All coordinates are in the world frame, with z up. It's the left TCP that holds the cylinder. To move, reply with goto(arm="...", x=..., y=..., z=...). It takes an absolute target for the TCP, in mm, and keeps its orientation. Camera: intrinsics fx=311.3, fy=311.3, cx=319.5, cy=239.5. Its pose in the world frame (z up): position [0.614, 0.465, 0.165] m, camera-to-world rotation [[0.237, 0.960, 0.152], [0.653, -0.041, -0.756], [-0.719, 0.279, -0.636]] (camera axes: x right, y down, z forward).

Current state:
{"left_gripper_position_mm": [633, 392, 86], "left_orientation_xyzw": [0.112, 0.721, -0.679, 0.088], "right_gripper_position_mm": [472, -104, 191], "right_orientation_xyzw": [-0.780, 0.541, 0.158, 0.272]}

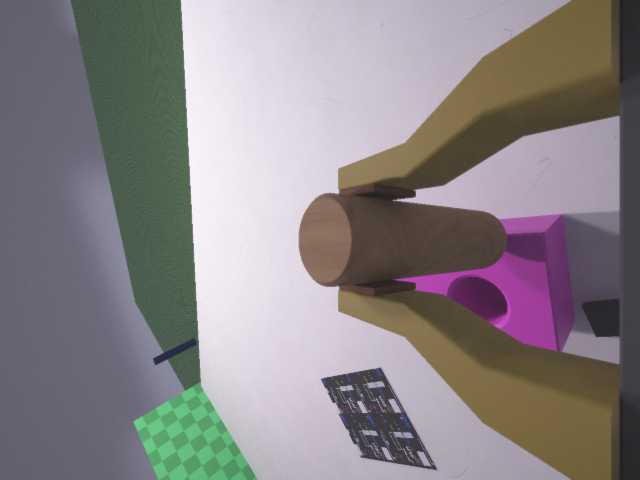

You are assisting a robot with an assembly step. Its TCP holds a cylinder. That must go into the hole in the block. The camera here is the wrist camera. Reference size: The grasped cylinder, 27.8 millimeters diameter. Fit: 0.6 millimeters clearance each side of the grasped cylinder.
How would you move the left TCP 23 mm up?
goto(arm="left", x=633, y=392, z=109)
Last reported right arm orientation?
[-0.780, 0.541, 0.158, 0.272]
